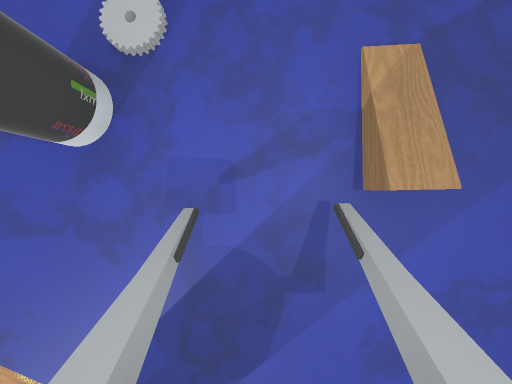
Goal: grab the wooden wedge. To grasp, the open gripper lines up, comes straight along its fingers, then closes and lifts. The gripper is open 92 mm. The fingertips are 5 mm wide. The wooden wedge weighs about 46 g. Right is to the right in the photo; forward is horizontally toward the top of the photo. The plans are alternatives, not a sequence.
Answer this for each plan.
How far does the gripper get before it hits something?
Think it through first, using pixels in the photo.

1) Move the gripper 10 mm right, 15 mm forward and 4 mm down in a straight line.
Path of the gripper's tip: [265, 207] to [279, 186]
Height above the table: 20 mm to 16 mm
Nothing is in the way.
Answer: All the way

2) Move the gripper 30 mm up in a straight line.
Path of the gripper's tip: [265, 207] to [265, 213]
Height above the table: 20 mm to 50 mm
Nothing is in the way.
Answer: All the way
